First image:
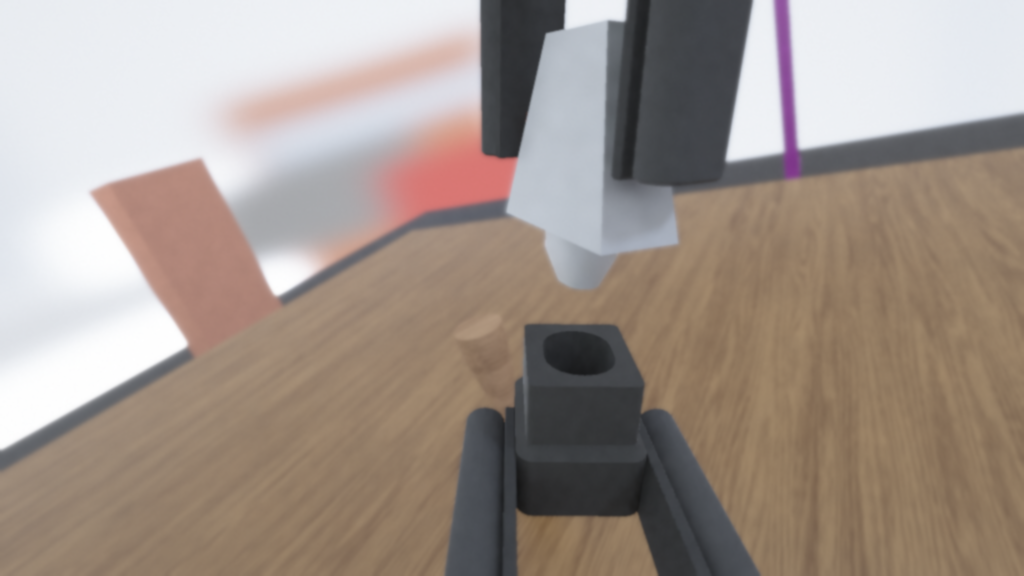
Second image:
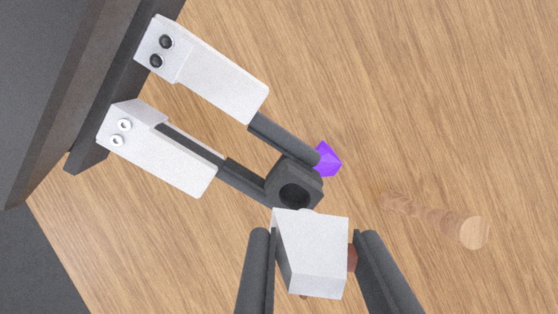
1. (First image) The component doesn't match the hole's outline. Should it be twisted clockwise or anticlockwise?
clockwise

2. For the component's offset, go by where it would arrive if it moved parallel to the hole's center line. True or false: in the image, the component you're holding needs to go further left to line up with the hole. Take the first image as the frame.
False

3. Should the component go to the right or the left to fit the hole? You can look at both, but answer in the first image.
It should go to the right.

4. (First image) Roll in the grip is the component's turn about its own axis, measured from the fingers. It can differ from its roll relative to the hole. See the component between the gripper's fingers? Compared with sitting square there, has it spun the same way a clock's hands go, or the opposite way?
It has spun the same way as a clock's hands, by 7°.

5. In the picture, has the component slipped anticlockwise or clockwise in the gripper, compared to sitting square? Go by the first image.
clockwise

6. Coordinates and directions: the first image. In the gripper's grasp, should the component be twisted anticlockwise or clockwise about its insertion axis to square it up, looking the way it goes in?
Anticlockwise

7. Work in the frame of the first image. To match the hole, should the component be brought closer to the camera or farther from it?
Closer

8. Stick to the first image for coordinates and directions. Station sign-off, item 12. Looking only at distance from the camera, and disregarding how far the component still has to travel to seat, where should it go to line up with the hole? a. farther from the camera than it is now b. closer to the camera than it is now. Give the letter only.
b

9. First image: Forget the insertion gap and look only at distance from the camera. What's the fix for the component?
Move it toward the camera.
